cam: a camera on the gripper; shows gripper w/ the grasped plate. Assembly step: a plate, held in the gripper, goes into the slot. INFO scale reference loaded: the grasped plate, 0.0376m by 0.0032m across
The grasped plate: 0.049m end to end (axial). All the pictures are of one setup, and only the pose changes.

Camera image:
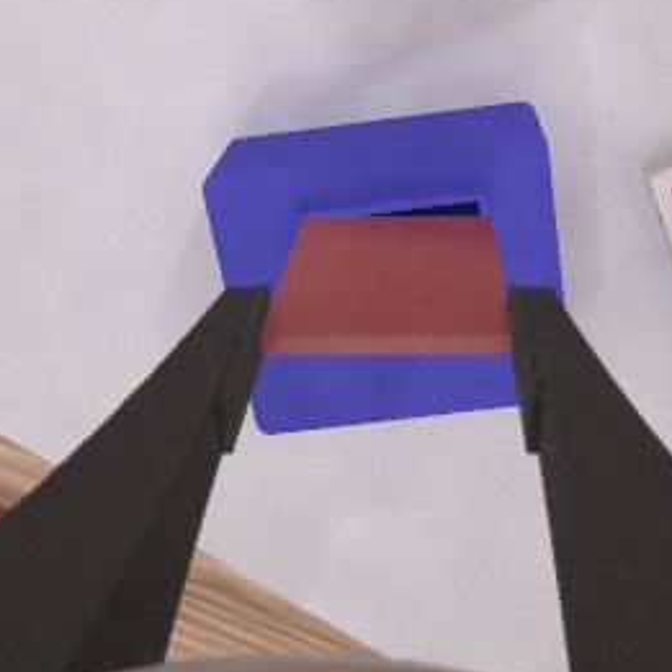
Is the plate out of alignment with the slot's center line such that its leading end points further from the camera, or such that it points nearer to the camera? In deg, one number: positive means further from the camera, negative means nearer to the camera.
3
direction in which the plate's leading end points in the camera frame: [0.00, -0.26, 0.97]
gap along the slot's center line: 8.8 mm

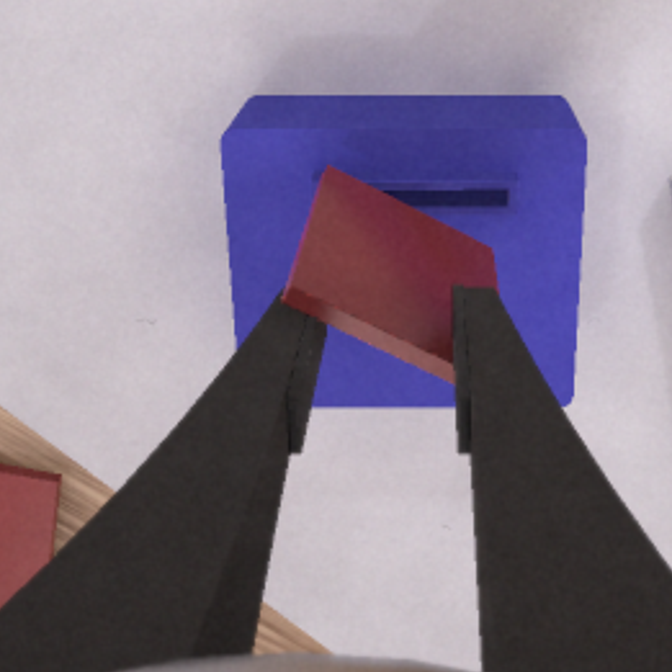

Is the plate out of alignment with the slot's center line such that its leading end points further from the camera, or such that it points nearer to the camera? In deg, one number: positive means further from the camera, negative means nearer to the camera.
-1
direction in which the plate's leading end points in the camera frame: [0.00, -0.31, 0.95]
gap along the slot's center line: 2.0 mm
